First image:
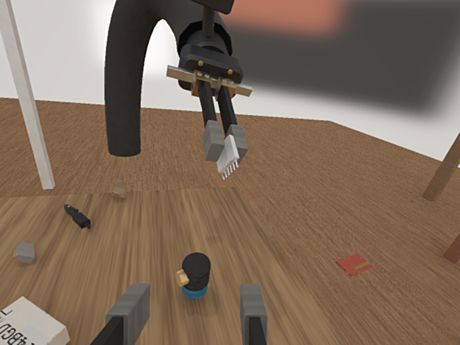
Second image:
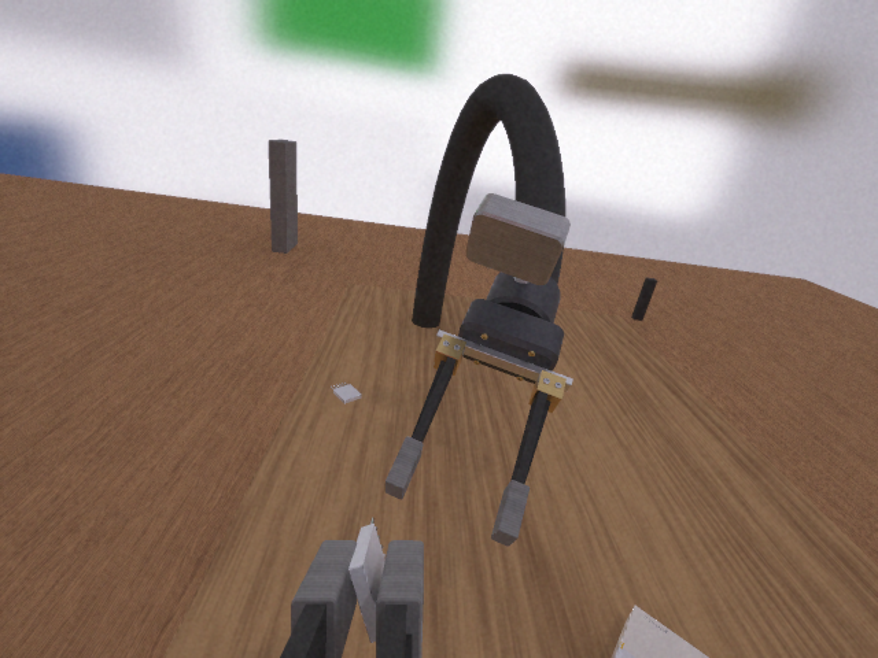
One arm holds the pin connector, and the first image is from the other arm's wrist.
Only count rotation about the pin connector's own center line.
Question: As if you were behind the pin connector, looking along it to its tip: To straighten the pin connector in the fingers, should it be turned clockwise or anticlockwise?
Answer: clockwise

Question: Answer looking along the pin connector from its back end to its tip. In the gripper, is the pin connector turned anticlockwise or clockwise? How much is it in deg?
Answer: anticlockwise, 17 degrees

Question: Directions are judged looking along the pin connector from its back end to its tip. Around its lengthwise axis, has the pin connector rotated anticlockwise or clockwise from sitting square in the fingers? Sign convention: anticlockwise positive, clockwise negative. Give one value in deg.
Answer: 17
